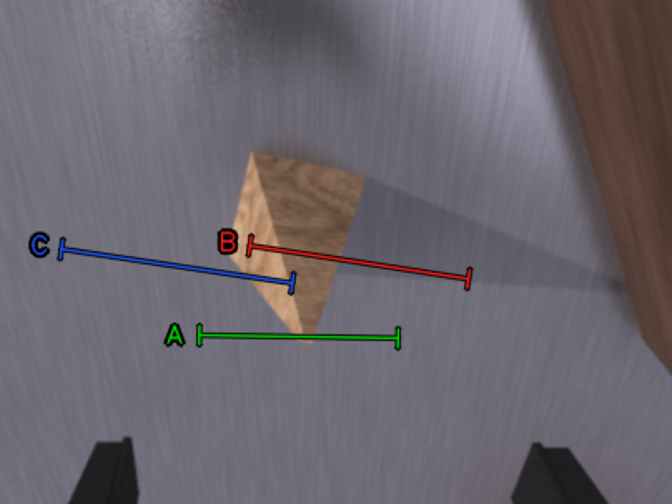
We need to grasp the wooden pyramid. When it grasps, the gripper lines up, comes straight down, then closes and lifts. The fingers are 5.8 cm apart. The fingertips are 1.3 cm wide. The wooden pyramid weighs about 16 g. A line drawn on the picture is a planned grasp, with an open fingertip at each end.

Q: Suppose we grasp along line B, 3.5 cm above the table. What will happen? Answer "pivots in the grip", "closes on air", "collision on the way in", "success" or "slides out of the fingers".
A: success
